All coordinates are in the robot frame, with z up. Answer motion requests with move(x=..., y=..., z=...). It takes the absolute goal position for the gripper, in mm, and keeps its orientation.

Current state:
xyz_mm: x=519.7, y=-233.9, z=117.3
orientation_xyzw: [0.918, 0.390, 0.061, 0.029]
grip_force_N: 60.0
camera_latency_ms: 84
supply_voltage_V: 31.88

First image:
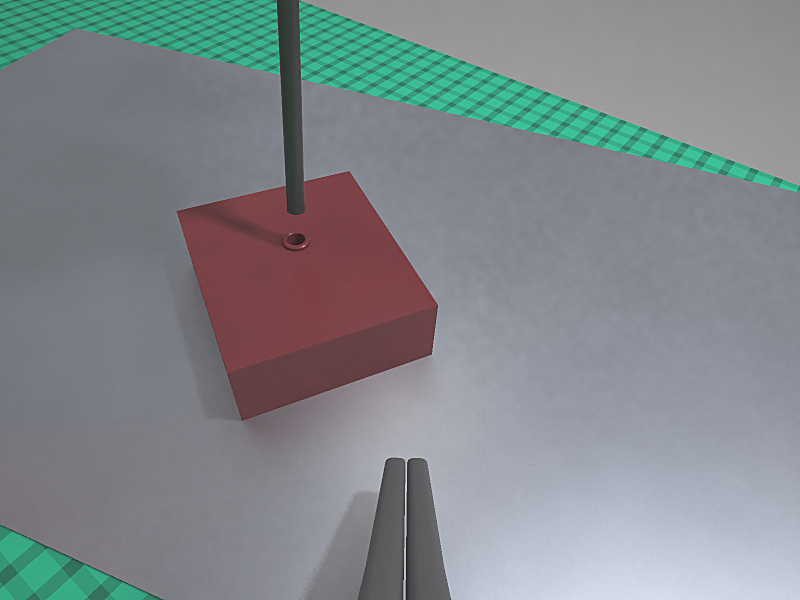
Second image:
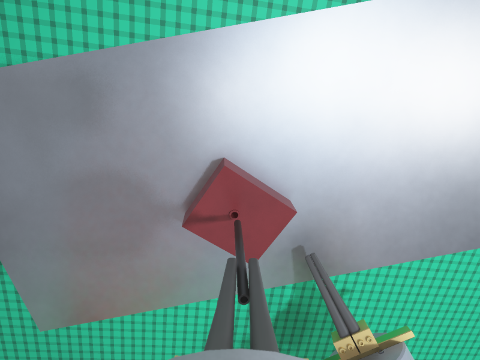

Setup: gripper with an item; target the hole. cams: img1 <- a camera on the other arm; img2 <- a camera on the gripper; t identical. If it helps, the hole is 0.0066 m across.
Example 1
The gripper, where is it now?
x=519.7, y=-233.9, z=117.3
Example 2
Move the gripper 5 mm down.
move(x=519.7, y=-233.9, z=112.3)
